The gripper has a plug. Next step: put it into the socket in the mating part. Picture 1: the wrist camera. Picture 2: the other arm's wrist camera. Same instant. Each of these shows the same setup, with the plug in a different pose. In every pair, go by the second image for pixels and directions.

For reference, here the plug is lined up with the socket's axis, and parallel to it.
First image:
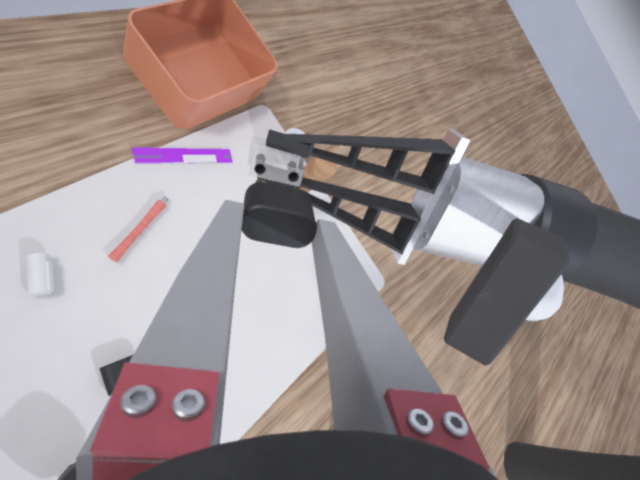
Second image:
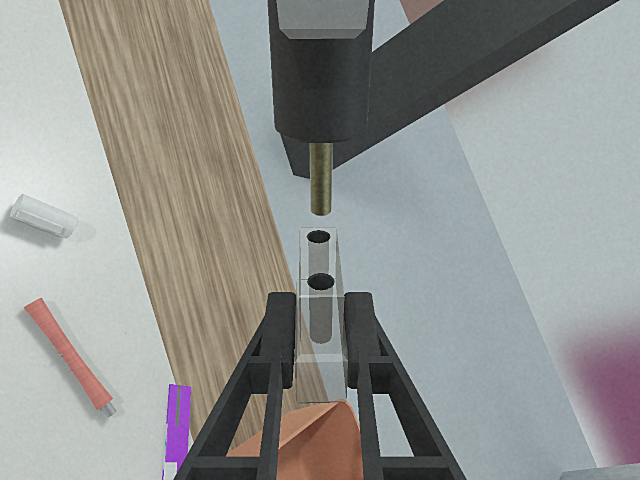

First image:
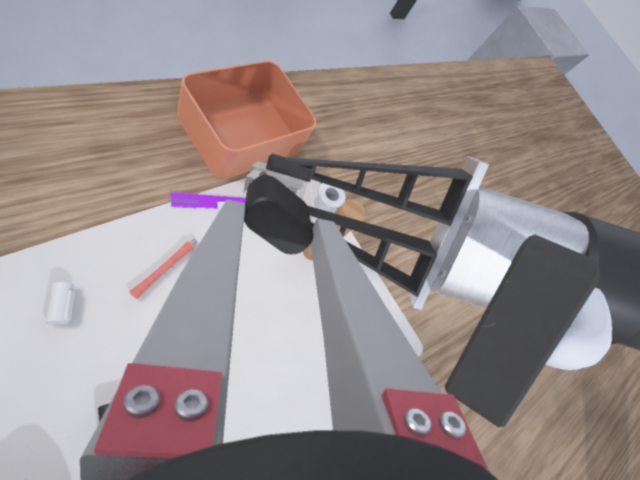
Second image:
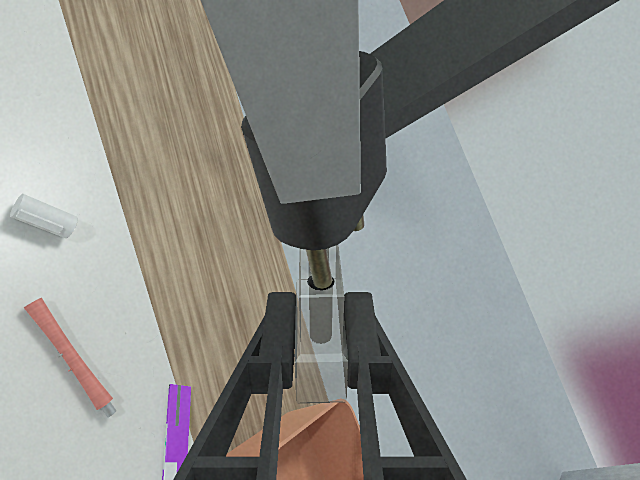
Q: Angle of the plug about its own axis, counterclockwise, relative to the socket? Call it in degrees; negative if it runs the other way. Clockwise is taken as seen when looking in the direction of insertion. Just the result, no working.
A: -28.9

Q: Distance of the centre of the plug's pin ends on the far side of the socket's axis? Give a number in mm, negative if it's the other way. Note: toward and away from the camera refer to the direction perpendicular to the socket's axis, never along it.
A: -2.5
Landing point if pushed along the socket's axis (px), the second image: (340, 263)
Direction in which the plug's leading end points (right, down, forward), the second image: [0.14, 0.69, 0.71]
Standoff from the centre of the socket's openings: 3.2 mm

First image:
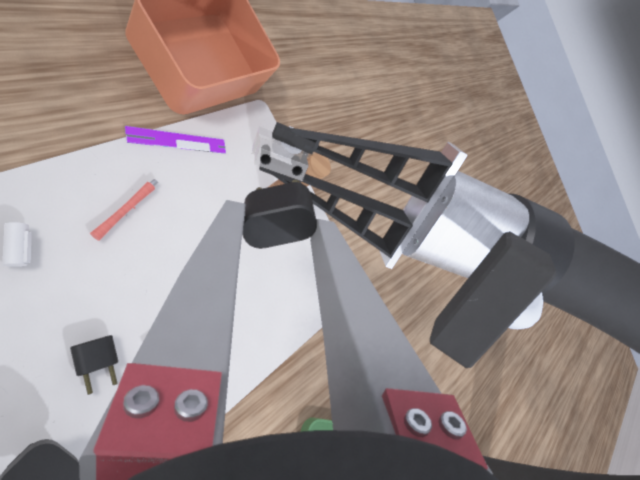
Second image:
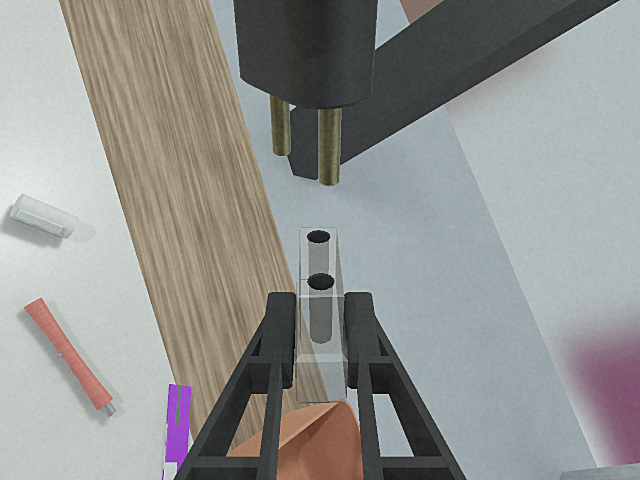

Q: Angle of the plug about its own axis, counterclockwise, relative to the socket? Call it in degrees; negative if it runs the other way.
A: 33.3

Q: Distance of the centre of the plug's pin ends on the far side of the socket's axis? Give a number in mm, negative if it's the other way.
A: 1.7
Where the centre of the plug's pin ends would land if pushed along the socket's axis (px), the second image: (305, 253)
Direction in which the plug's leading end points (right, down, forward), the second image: [0.00, 0.83, 0.55]
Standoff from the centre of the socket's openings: 23.7 mm

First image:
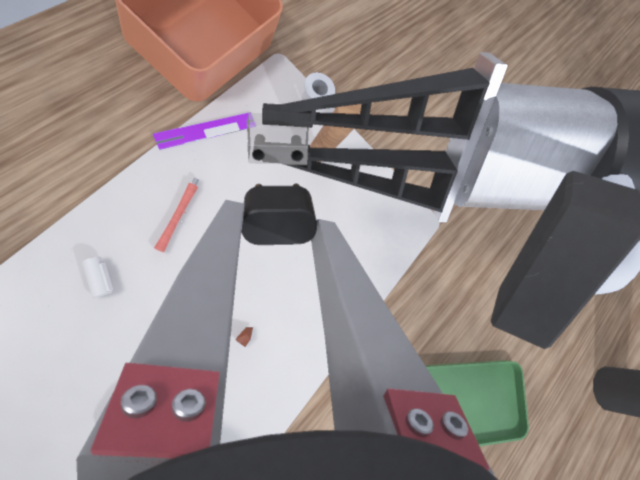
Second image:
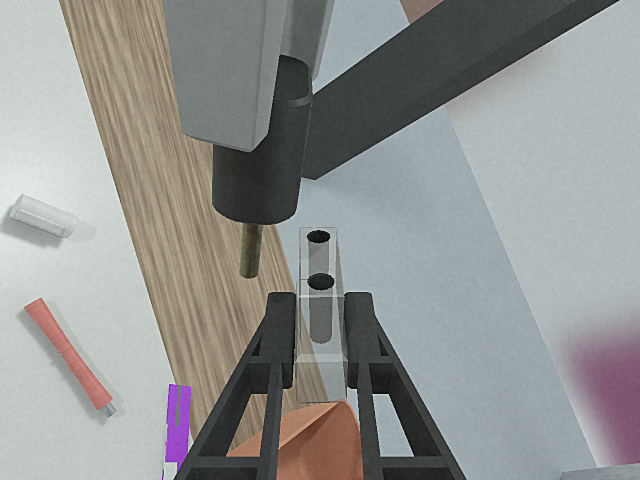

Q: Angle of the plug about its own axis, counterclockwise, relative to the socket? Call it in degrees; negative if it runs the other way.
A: 0.4
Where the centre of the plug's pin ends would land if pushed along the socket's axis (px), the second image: (253, 257)
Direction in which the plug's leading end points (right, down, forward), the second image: [-0.15, 0.81, 0.57]
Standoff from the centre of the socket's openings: 2.6 mm

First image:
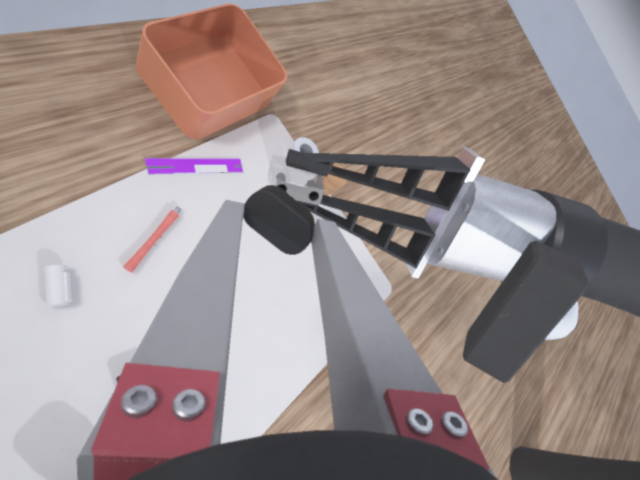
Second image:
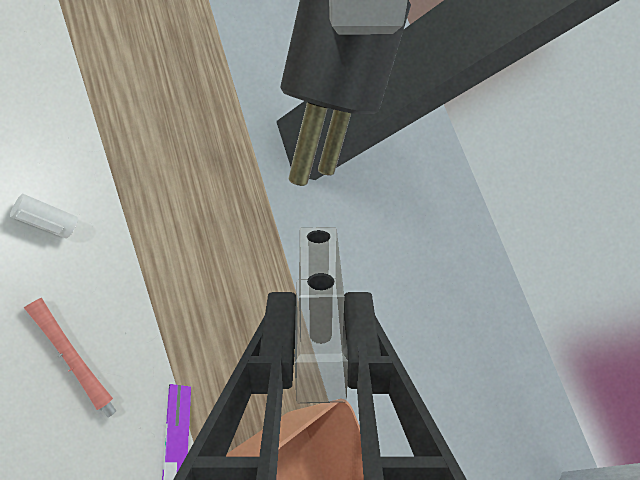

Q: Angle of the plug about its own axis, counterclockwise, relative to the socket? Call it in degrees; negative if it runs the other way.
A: -23.7

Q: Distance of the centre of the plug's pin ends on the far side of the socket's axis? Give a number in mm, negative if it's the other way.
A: 6.2
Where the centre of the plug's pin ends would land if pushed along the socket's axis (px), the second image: (313, 243)
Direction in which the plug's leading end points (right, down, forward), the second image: [-0.26, 0.90, 0.34]
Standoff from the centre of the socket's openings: 18.8 mm
